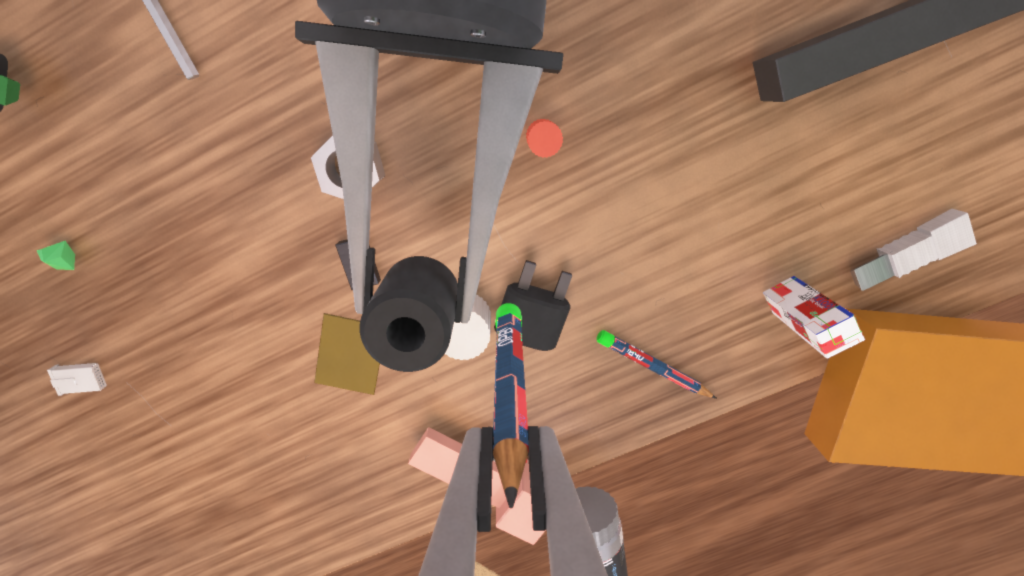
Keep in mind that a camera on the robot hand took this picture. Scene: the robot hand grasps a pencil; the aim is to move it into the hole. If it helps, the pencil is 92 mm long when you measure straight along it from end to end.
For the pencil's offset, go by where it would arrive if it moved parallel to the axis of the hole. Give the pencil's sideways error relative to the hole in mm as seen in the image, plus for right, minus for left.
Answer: +33.9 mm

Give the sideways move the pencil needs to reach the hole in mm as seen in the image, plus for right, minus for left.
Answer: -33.9 mm

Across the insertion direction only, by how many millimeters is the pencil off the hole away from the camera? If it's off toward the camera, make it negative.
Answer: -17.7 mm

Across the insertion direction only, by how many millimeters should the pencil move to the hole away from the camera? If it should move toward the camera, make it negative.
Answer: +17.7 mm
